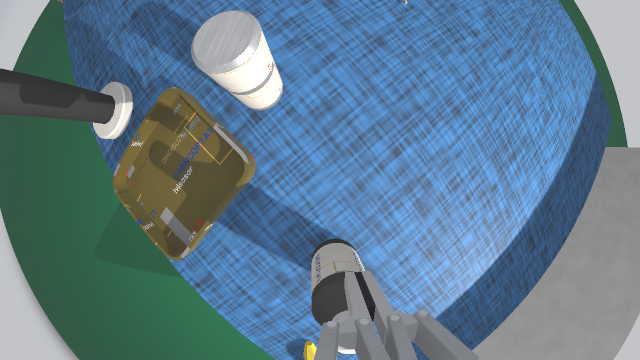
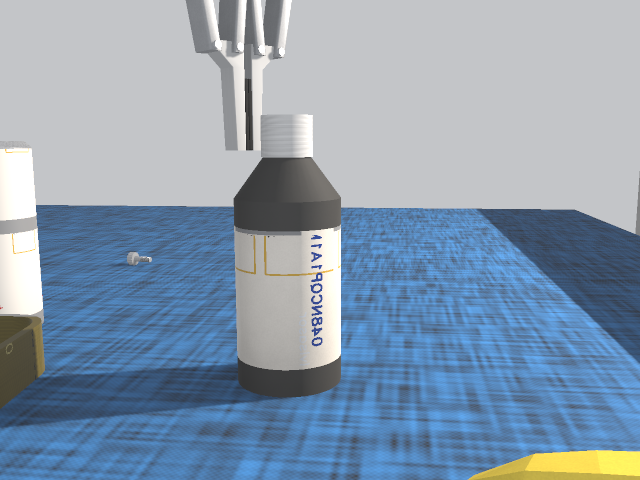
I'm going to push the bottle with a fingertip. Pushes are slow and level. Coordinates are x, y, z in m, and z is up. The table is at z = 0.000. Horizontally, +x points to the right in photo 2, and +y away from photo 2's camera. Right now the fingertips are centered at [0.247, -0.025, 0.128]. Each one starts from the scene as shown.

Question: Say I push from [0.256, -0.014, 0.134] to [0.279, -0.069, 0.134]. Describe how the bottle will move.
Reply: It starts to tip over.

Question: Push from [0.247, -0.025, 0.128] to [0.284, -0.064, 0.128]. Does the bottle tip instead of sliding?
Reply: Yes.

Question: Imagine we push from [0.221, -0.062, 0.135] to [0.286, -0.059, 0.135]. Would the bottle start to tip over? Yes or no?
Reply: Yes

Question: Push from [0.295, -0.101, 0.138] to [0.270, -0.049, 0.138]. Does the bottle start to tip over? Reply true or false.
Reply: true
